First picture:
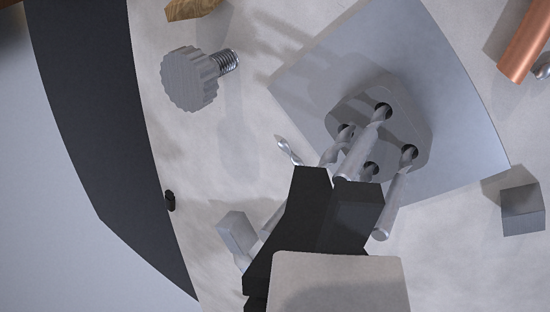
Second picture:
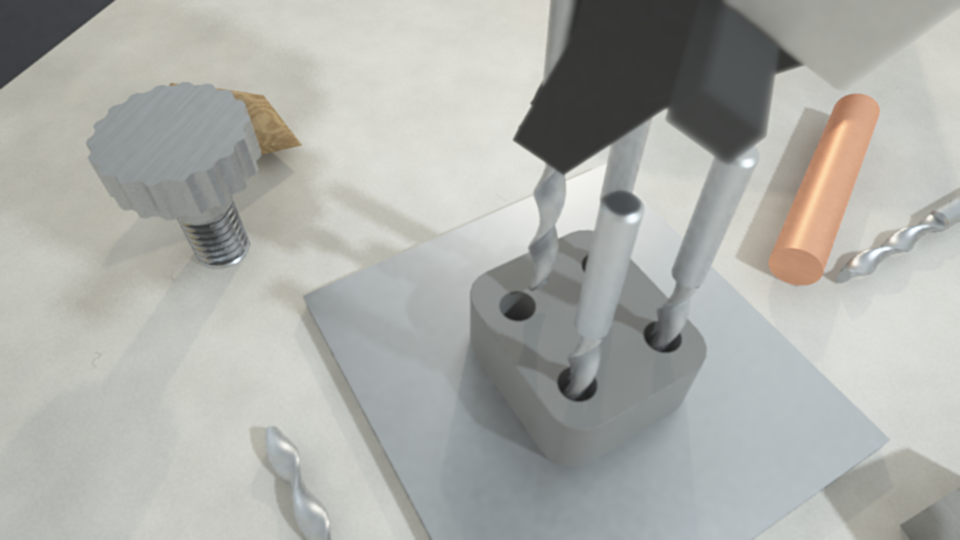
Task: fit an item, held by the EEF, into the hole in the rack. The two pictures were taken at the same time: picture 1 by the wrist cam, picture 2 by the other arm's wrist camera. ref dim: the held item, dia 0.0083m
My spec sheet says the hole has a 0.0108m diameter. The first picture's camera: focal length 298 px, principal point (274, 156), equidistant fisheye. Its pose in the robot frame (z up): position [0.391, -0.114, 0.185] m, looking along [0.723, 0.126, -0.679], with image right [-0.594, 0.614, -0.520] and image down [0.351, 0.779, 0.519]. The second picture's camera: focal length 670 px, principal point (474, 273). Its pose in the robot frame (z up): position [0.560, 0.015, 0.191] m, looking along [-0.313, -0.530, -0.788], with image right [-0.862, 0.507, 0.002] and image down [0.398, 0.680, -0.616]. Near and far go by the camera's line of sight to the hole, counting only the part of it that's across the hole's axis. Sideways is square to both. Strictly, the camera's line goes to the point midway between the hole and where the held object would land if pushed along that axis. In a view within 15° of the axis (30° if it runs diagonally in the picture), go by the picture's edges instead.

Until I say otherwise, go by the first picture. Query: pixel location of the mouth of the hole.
(345, 131)

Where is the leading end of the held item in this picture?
(351, 129)

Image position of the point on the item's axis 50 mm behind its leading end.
(315, 177)

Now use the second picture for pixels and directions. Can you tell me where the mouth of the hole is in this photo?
(517, 306)

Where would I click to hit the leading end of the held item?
(539, 282)

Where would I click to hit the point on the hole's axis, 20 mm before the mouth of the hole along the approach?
(521, 262)

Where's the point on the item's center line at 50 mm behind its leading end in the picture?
(554, 150)

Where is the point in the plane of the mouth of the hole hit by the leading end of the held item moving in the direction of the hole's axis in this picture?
(537, 293)

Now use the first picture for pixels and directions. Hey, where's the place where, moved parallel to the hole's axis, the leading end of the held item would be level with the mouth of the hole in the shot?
(353, 125)

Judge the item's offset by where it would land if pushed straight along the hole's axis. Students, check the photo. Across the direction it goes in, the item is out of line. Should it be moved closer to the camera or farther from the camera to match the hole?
Farther

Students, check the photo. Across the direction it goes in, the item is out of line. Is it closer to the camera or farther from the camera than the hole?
Closer

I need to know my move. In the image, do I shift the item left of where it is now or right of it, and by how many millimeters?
Left of it, 1.9 mm

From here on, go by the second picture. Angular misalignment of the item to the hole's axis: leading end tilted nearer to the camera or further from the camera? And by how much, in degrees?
Nearer, 0.3°
